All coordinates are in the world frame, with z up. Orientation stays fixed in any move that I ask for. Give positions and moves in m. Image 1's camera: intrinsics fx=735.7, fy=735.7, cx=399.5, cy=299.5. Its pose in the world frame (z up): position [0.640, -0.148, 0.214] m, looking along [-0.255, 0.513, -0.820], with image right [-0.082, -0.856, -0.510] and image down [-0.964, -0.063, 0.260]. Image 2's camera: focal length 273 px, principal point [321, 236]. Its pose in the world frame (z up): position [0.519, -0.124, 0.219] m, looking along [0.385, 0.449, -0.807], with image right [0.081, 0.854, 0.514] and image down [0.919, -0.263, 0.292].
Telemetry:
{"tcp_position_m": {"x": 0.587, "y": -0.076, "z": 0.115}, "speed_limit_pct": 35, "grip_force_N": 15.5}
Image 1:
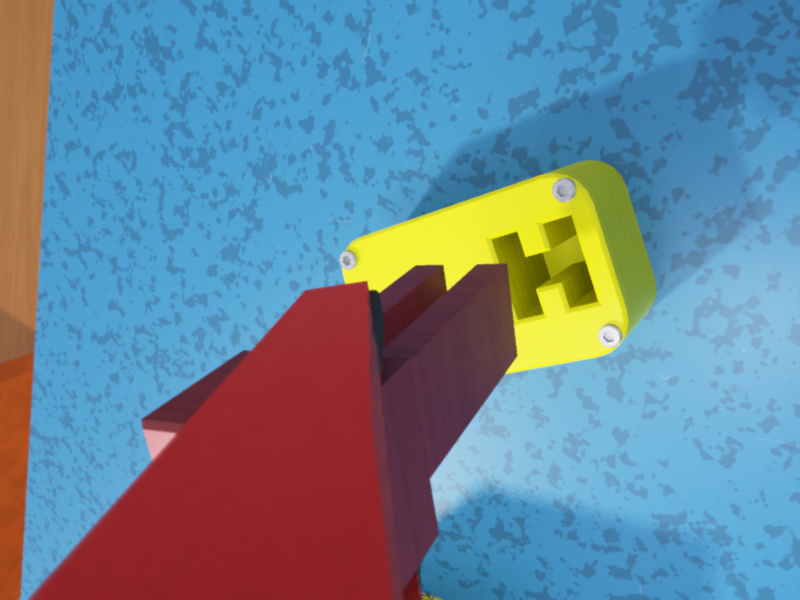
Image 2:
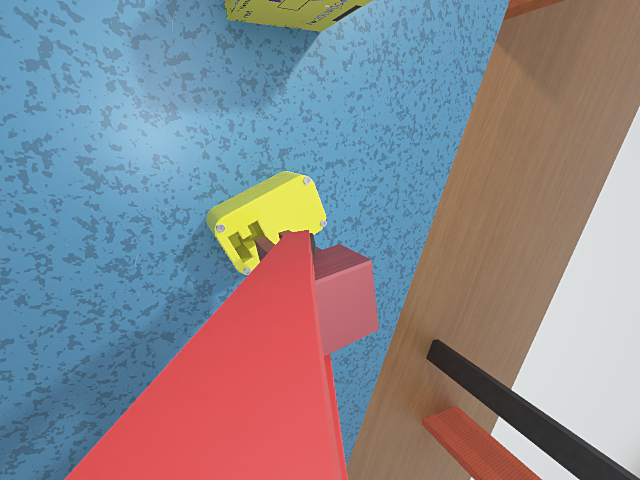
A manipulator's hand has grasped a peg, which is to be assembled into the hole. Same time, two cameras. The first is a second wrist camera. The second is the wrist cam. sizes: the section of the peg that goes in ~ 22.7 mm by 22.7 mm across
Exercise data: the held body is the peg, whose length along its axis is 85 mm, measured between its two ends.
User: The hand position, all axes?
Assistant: {"x": 0.587, "y": -0.076, "z": 0.115}

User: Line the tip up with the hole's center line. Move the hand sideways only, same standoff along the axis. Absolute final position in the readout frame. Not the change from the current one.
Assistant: {"x": 0.590, "y": -0.083, "z": 0.115}
